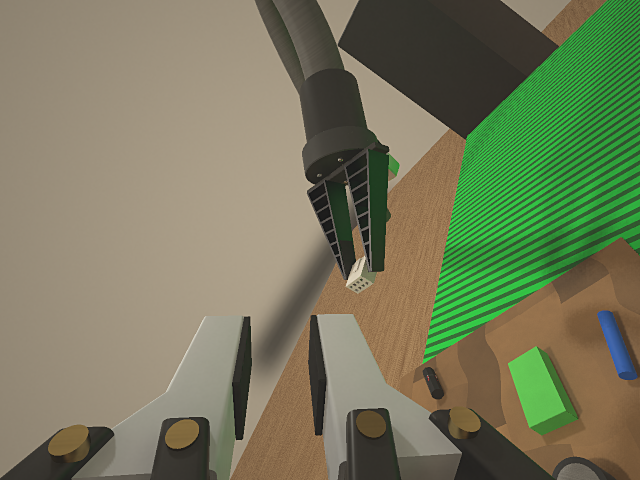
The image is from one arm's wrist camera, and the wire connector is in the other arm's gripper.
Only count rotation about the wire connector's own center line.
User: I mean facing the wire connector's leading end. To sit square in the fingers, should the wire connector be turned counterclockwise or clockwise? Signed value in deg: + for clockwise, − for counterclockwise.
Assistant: 13.1
